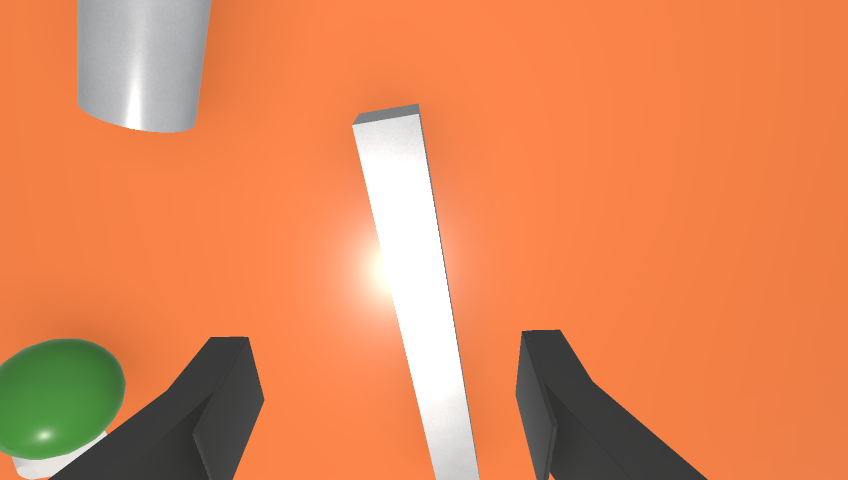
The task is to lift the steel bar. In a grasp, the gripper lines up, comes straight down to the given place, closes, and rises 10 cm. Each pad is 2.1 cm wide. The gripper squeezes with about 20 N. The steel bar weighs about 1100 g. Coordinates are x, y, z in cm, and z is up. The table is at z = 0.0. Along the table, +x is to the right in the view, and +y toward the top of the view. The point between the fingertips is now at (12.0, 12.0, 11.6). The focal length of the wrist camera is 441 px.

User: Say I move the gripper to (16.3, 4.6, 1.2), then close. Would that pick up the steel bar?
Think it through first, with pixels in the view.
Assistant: Open fingertips: (423, 333) and (545, 331)
Their height above the table: 1.2 cm
Way in: a finger hits the steel bar at (422, 362).
Answer: No.
